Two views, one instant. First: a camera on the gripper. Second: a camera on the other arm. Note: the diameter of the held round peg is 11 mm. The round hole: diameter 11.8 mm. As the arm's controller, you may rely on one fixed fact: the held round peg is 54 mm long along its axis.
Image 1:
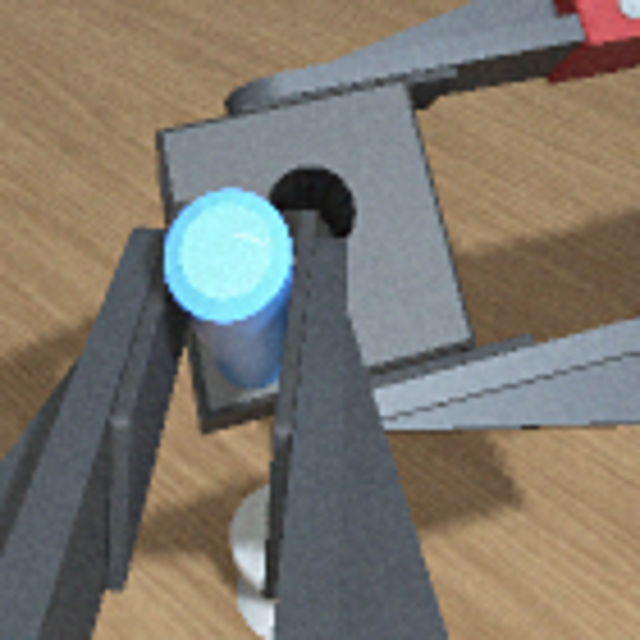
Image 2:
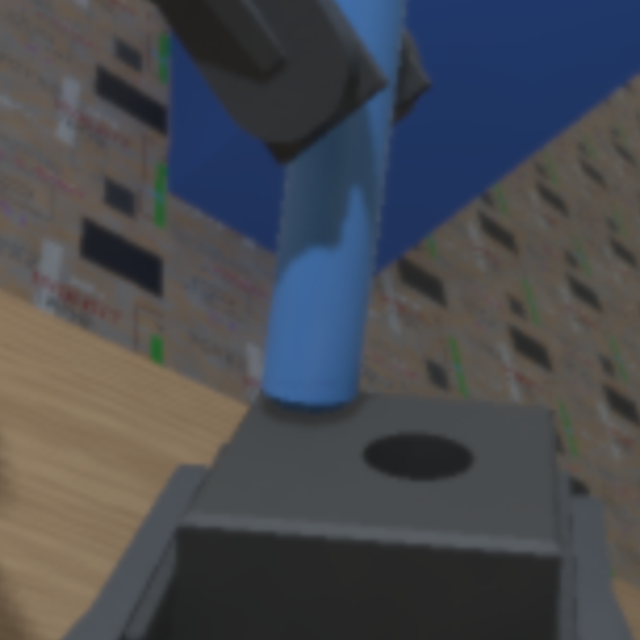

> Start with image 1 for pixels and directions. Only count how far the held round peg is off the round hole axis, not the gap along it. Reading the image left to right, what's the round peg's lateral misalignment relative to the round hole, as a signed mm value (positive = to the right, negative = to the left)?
-6.1 mm
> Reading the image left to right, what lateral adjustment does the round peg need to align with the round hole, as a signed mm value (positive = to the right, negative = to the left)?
+6.1 mm
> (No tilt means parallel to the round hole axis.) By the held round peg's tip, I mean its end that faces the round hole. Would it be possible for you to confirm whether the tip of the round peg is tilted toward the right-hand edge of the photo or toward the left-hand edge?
It is tilted toward the right-hand edge.
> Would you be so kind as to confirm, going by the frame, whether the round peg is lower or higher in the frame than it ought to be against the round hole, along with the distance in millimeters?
Lower, 15.7 mm
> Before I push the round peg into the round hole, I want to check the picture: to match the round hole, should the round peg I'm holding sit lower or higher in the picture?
higher
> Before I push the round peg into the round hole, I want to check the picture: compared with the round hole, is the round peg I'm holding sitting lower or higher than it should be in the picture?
lower
